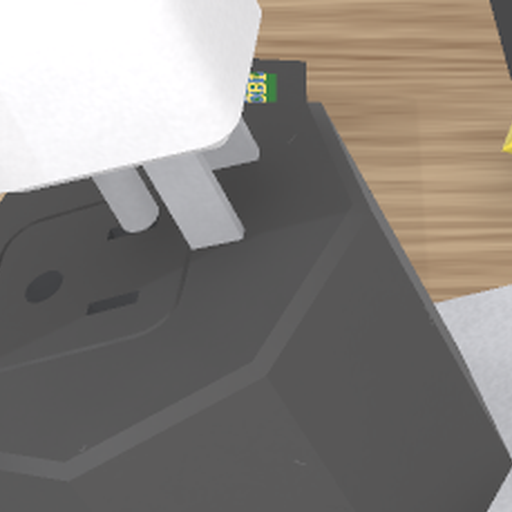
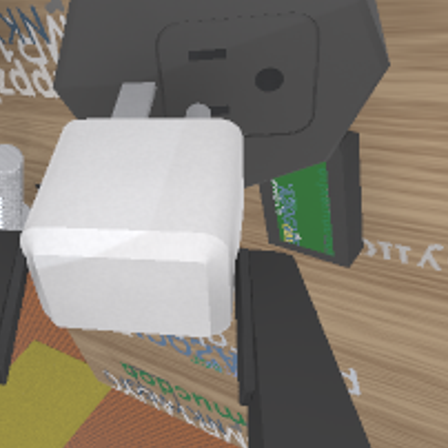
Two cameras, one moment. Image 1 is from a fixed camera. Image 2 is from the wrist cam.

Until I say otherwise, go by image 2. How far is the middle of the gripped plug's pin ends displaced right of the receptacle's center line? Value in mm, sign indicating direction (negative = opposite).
-12.5
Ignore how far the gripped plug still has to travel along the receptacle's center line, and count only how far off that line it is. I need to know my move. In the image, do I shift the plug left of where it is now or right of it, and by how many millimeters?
Right of it, 12.5 mm
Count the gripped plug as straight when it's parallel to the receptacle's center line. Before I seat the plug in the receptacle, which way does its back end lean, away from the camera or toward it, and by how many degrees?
Toward the camera, by 3 degrees.
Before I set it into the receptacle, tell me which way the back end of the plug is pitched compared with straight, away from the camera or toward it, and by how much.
Toward the camera by 3°
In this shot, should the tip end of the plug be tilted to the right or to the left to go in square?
It should be tilted to the left.
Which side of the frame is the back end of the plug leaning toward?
Left
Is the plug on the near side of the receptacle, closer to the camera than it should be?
No
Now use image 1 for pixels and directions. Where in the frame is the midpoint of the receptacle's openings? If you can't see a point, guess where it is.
(85, 275)
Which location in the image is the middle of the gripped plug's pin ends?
(187, 210)
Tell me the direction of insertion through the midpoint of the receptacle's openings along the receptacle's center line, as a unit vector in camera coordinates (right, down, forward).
[0.49, 0.61, 0.63]
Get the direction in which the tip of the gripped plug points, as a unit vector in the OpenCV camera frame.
[0.43, 0.58, 0.69]
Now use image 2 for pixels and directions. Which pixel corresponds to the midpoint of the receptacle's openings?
(237, 82)
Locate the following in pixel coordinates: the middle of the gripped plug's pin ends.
(169, 112)
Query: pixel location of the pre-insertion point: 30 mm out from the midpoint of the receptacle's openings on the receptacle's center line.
(235, 195)
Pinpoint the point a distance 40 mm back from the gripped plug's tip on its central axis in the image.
(132, 261)
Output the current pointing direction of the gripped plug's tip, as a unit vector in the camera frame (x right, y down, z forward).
[0.20, -0.73, 0.65]
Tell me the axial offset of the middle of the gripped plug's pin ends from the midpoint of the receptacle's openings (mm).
1.1 mm
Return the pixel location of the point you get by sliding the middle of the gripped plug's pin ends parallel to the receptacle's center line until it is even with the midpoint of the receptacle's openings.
(169, 109)
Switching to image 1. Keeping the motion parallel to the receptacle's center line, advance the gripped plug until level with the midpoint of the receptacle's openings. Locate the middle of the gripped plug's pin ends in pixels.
(191, 216)
